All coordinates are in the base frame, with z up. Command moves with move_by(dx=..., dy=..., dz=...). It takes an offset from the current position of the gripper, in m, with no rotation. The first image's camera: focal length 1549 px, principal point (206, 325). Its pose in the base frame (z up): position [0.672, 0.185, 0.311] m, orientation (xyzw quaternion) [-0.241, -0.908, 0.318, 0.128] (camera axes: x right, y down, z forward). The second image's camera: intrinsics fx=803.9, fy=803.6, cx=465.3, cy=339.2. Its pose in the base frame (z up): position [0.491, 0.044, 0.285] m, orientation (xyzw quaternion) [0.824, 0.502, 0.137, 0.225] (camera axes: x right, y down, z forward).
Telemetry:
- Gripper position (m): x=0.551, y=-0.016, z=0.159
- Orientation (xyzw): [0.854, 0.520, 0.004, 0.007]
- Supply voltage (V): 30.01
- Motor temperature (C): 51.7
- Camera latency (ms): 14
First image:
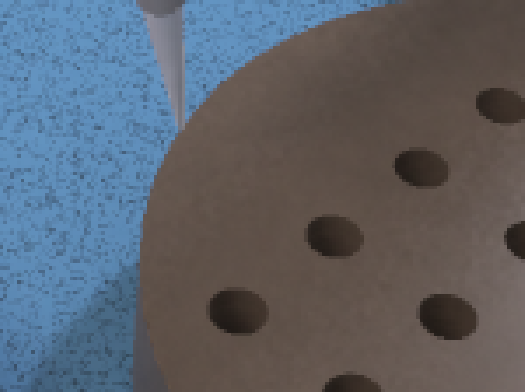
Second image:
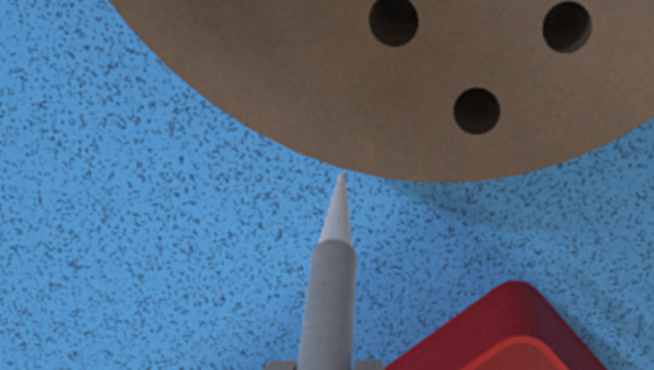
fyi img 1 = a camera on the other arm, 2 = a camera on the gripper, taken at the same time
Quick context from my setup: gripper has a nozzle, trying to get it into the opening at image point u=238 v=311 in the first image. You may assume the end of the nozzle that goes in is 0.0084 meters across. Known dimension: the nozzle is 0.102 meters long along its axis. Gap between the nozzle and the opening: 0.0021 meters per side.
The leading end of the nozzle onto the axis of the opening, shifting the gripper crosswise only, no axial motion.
move_by(dx=0.006, dy=0.036, dz=0.000)
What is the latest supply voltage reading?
30.01 V
